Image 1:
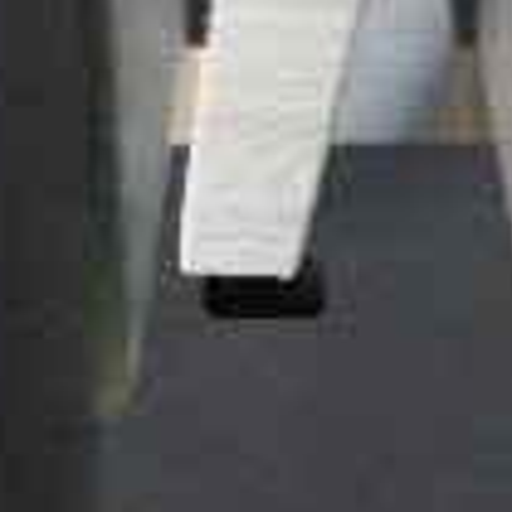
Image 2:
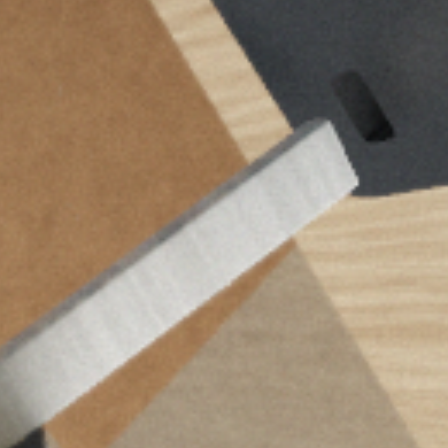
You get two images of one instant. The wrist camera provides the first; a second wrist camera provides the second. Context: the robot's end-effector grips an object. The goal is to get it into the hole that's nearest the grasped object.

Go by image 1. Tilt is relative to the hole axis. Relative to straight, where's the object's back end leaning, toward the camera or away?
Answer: It's leaning away from the camera.
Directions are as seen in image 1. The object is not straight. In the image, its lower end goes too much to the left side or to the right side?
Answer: left
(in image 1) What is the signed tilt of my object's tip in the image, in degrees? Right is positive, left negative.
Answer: -7°
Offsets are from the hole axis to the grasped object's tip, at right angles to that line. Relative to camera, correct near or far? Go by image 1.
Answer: Near
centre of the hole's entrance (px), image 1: x=265, y=286
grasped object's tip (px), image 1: x=239, y=248
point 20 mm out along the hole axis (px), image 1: x=258, y=216
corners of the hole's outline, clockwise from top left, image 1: x=204, y=255, x=326, y=255, x=326, y=317, x=202, y=317
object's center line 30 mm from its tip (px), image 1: x=270, y=82
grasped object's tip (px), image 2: x=332, y=153
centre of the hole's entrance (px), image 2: x=361, y=107
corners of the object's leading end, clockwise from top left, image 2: x=303, y=121, x=327, y=117, x=360, y=185, x=336, y=188
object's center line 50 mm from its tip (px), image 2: x=54, y=361
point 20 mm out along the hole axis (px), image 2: x=275, y=198
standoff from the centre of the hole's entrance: 7.1 mm
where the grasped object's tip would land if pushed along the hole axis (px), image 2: x=362, y=121
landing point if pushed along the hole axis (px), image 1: x=242, y=271
